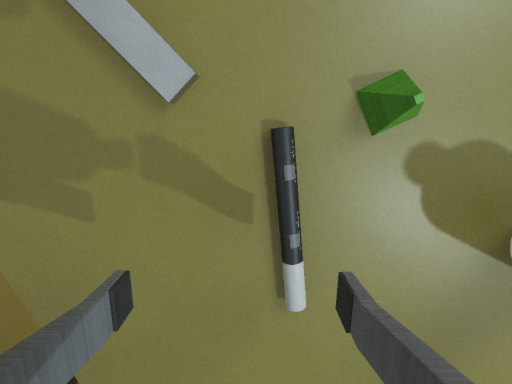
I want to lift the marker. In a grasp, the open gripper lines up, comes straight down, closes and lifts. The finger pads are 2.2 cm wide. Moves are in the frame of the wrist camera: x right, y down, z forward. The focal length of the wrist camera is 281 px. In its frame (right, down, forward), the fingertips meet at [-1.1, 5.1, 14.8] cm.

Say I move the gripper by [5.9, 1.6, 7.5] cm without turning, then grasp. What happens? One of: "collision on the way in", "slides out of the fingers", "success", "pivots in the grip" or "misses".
success
